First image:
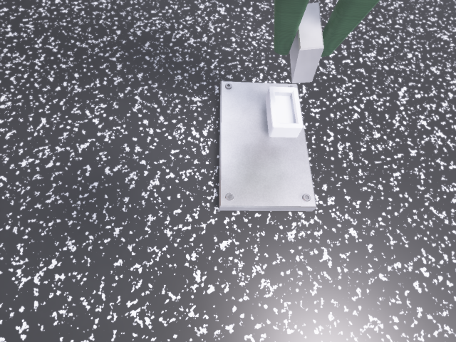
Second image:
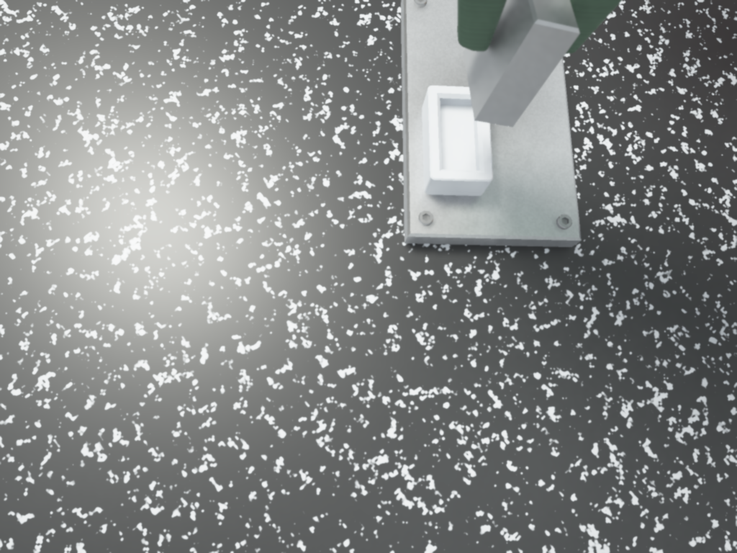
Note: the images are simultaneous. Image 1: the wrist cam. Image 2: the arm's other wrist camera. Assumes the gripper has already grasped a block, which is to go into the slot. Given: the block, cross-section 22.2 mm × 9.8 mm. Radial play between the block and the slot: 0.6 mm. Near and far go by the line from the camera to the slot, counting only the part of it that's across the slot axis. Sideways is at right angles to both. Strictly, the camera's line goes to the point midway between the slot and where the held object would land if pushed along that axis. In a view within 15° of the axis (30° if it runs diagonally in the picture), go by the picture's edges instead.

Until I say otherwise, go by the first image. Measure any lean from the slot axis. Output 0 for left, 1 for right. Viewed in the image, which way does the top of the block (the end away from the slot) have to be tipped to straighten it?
1

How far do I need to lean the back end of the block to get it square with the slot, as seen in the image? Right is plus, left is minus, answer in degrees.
5°

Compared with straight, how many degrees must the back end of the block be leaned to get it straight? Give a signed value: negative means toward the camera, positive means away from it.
+16°

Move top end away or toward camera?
away

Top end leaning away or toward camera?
toward

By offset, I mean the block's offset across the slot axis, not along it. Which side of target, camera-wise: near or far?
Far.
